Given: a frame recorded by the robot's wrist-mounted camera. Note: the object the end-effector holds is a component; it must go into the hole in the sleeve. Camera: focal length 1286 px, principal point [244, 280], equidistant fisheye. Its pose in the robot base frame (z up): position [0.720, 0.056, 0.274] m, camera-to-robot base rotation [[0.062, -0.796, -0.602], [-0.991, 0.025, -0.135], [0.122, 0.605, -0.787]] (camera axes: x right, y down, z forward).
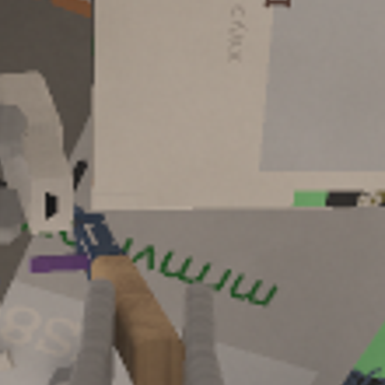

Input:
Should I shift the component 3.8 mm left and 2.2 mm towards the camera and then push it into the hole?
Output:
No. Tilt the component's back end 20° away from the camera, pivoting on its tip. Then make that move, and push it straight in.
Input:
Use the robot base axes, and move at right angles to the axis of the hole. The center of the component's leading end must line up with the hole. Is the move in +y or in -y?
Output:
+y
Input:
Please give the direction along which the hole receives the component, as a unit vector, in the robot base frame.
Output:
[0.00, 0.19, -0.98]
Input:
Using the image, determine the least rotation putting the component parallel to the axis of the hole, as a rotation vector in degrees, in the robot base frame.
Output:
[3, -19, -4]
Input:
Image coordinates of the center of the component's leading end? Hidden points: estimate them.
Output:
[77, 215]
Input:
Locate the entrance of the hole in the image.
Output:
[51, 205]
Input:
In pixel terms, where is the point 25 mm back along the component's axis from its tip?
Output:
[98, 254]
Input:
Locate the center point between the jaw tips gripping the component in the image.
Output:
[148, 325]
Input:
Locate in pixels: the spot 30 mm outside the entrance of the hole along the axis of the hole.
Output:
[87, 306]
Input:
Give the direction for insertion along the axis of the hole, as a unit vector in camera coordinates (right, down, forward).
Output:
[-0.31, -0.59, 0.75]
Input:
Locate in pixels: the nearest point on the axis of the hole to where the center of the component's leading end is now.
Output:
[54, 213]
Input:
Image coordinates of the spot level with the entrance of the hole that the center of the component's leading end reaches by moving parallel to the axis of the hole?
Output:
[74, 207]
